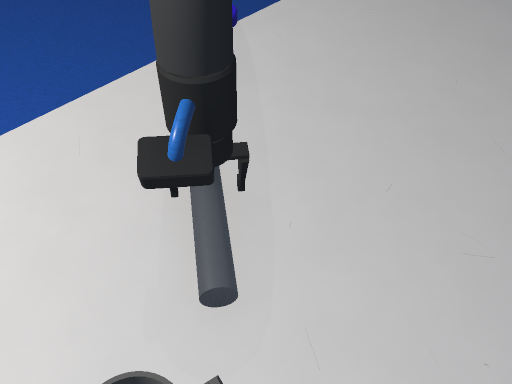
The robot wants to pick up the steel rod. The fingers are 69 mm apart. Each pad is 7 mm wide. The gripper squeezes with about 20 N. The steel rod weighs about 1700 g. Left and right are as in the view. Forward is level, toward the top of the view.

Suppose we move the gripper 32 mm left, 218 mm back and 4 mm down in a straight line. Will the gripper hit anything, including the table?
Yes.
